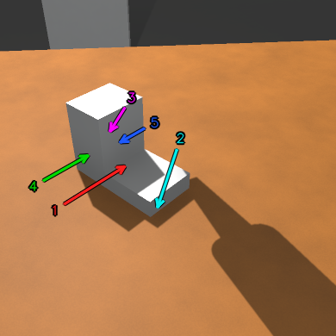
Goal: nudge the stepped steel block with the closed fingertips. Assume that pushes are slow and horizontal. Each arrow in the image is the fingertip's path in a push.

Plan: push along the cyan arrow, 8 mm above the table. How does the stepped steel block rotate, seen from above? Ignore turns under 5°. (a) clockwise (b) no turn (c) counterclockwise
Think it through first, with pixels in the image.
The push goes from (176, 149) to (157, 206).
In the image, it goes mostly down.
The center of mass is at (117, 145). Projected to the push's height, it's at (118, 162).
The push's line passes right of the center of mass.
Pushing down, right of the center of mass, turns it clockwise.
Answer: a
